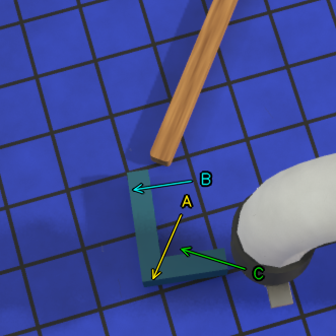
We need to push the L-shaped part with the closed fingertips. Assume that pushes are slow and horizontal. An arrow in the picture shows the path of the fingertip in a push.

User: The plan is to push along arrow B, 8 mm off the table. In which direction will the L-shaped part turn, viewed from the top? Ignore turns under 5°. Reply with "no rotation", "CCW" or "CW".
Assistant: CCW
